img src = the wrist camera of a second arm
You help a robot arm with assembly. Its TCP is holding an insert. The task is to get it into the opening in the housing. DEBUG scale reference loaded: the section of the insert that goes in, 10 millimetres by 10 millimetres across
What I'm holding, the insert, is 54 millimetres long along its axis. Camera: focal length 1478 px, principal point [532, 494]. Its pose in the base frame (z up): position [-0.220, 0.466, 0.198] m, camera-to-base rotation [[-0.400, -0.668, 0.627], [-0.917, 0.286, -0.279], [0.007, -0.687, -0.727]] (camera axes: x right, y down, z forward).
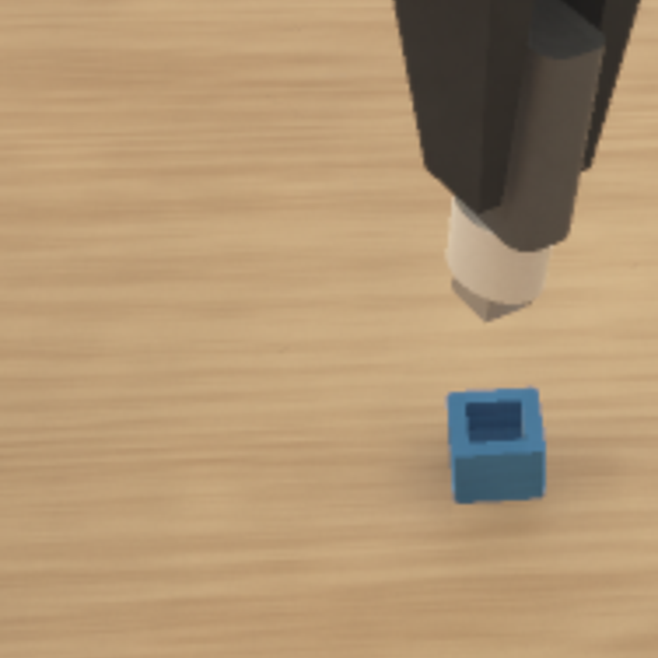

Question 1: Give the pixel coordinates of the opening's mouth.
[495, 421]
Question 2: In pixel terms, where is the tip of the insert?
[491, 297]
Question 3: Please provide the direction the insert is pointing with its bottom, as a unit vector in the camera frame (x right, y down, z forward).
[-0.13, 0.66, 0.74]
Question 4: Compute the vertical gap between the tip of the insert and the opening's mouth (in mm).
25
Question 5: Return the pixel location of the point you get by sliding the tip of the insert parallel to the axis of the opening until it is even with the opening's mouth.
[493, 403]
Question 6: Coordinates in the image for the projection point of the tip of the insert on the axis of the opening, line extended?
[493, 315]
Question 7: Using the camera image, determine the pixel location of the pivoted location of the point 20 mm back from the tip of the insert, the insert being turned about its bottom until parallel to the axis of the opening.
[490, 201]
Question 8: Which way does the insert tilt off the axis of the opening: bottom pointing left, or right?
Left
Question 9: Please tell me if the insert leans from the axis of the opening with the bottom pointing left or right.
Left
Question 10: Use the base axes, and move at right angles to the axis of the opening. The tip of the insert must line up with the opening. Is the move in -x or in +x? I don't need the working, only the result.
-x
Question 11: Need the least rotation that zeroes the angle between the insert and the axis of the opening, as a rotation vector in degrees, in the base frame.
[-6, 4, 0]
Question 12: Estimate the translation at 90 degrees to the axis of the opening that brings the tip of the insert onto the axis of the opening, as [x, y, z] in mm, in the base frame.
[-4.5, 1.5, 0.0]
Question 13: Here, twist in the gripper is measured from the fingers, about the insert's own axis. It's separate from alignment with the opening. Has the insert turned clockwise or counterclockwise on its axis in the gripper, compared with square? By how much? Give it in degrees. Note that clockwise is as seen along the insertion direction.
0°
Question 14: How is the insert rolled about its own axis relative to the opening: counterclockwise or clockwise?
Counterclockwise
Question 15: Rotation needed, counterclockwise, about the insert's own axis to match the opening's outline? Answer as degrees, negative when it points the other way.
-32
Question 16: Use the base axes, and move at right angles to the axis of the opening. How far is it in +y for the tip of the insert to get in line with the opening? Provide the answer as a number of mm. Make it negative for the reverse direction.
1
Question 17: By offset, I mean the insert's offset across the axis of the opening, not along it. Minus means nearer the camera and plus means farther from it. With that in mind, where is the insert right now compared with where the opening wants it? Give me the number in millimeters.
+5 mm
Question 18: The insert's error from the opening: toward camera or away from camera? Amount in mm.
Away from camera, 5 mm.
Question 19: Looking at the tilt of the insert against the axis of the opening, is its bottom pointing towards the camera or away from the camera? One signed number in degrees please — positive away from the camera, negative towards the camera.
2
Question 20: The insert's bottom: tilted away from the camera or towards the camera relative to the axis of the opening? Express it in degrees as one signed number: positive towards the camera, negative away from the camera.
-2
